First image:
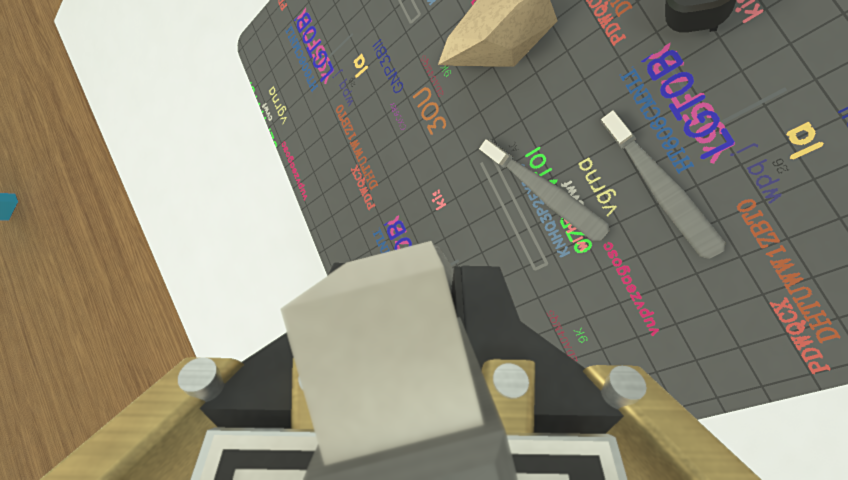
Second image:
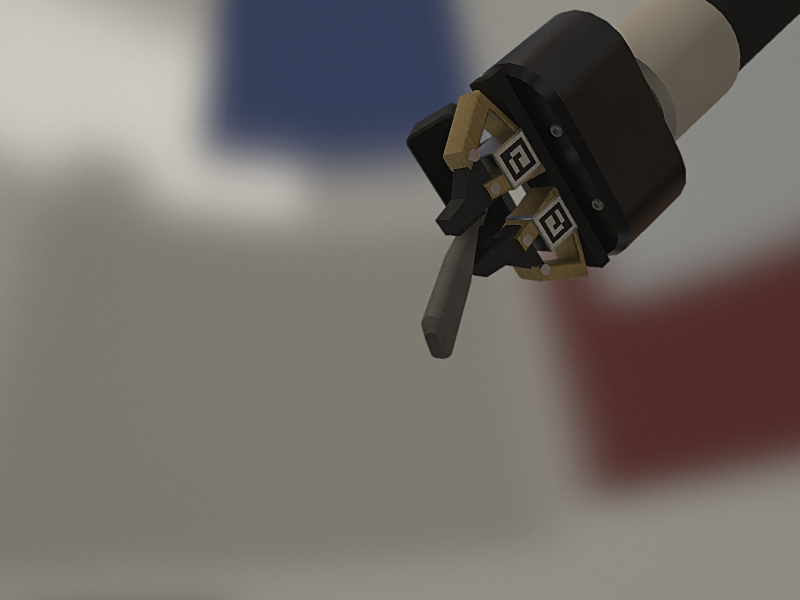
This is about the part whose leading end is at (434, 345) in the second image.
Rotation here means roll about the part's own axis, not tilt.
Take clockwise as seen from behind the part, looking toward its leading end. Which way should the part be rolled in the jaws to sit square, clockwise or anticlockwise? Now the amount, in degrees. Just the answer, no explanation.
Clockwise, 16°
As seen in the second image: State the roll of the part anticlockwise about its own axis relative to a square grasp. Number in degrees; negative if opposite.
-16
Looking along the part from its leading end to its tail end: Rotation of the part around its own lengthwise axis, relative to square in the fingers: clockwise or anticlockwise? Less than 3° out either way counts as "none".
Clockwise
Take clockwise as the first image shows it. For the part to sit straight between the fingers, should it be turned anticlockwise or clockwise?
Clockwise
